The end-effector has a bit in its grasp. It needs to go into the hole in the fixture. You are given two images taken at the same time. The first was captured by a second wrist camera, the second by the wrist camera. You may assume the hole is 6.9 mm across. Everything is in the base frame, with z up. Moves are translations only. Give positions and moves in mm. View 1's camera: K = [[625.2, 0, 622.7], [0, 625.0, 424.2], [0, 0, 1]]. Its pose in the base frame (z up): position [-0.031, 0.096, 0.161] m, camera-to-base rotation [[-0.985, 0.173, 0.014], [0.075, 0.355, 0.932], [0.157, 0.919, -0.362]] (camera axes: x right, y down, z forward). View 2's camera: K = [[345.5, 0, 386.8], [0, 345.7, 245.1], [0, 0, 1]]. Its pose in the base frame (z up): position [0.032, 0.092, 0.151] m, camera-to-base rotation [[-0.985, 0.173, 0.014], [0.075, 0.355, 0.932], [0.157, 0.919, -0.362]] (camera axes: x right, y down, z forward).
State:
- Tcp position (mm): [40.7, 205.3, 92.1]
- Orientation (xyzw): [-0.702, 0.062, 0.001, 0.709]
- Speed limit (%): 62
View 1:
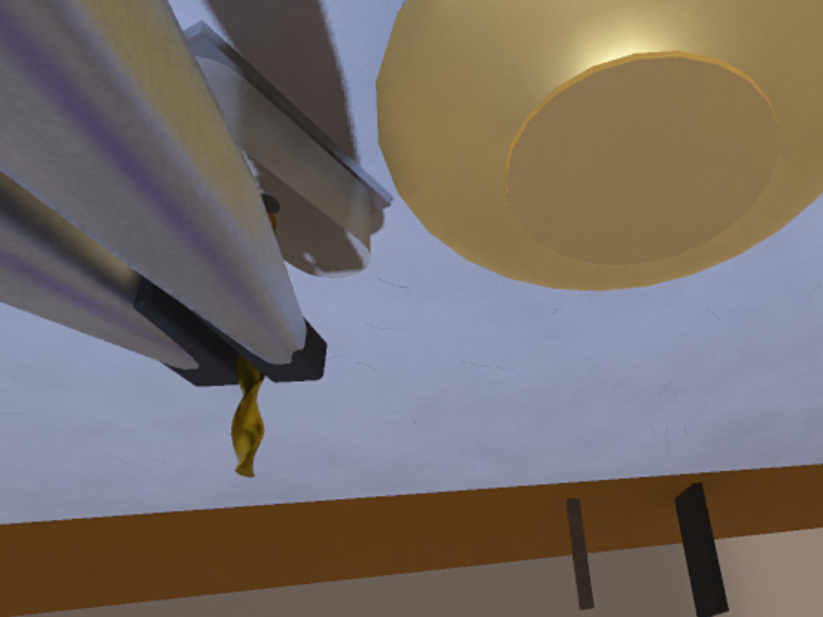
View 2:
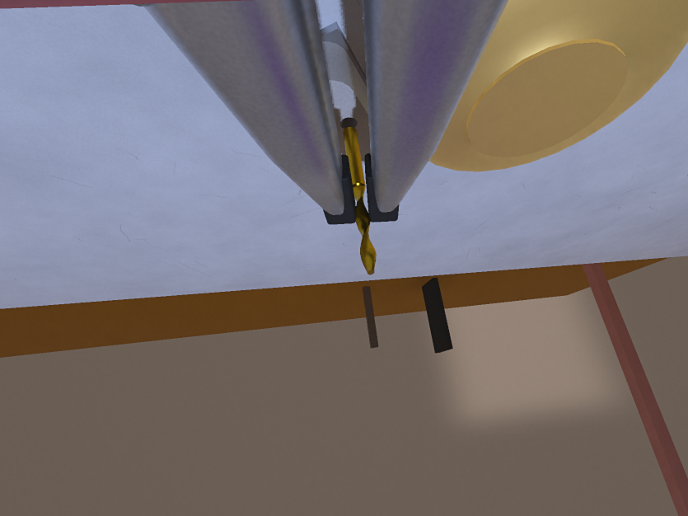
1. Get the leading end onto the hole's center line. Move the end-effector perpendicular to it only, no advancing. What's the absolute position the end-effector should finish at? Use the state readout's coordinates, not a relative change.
[40.7, 205.1, 92.1]
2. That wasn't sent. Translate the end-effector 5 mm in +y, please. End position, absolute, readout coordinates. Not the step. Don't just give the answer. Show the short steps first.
Now at [40.7, 205.3, 92.1]
Move by [0.0, 5.0, 0.0]
x: 40.7 + 0.0 = 40.7
y: 205.3 + 5.0 = 210.3
z: 92.1 + 0.0 = 92.1
So: [40.7, 210.3, 92.1]
